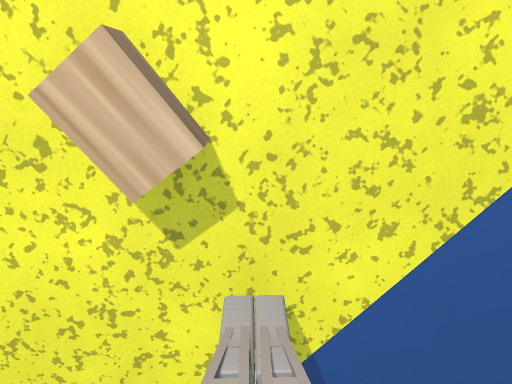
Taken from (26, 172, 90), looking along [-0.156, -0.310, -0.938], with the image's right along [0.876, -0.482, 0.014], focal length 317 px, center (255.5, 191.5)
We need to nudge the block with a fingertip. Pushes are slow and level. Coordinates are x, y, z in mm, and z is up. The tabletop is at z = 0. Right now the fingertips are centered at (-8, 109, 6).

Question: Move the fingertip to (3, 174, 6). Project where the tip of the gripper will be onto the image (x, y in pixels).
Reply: (168, 112)

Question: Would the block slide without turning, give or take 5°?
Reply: No.
